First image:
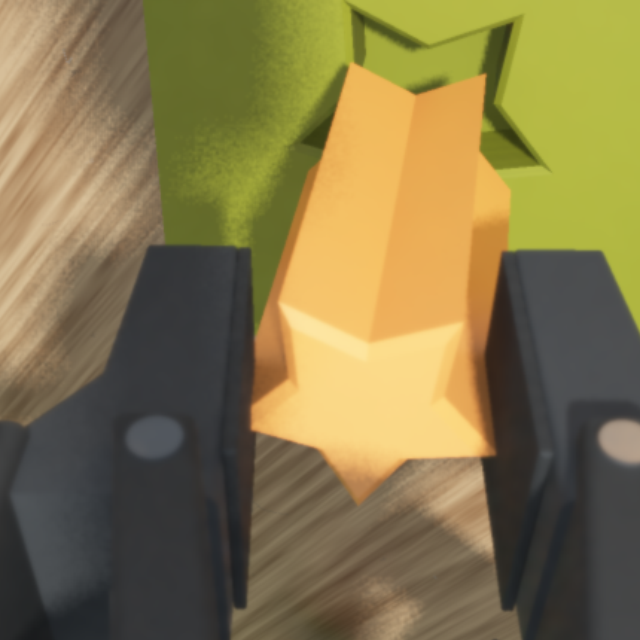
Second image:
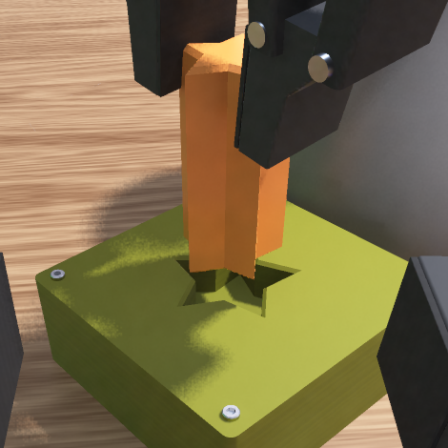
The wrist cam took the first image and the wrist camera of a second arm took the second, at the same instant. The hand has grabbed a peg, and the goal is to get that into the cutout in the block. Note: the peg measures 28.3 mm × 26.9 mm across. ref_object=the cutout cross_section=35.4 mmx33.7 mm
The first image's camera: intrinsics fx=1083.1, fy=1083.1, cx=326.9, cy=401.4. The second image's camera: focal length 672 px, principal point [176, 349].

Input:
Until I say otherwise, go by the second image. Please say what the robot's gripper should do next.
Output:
It's lined up and straight, so guide it straight in.
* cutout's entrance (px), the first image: [421, 121]
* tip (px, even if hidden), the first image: [411, 146]
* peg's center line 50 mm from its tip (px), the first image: [368, 382]
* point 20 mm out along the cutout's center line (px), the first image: [409, 194]
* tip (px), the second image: [229, 254]
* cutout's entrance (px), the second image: [231, 275]
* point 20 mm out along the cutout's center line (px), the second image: [232, 215]
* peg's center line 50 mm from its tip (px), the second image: [233, 74]
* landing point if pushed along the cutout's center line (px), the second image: [228, 274]
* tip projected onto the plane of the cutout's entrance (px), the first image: [416, 121]
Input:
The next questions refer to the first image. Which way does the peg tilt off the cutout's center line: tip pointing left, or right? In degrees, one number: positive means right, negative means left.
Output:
0
